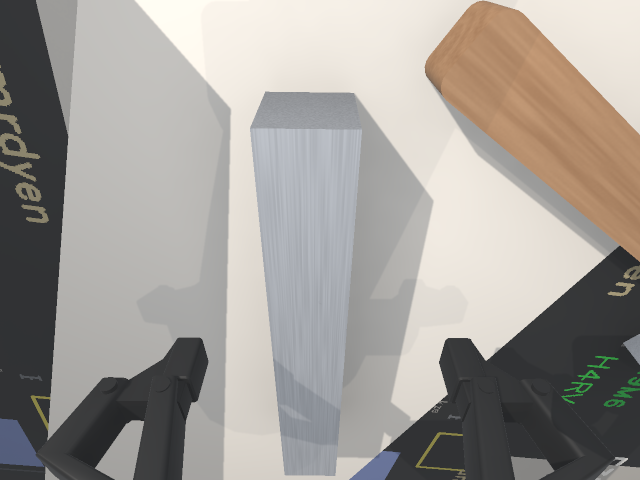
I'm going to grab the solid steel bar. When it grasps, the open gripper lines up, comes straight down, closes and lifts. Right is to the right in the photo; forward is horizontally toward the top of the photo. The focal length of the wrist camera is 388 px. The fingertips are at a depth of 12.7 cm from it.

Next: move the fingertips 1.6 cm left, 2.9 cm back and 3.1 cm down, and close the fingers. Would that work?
Yes

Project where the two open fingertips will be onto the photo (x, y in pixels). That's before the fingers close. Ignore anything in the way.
(198, 332) and (373, 333)

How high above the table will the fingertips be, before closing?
1.3 cm

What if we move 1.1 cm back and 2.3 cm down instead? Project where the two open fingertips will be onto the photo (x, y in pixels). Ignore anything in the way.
(225, 319) and (421, 319)
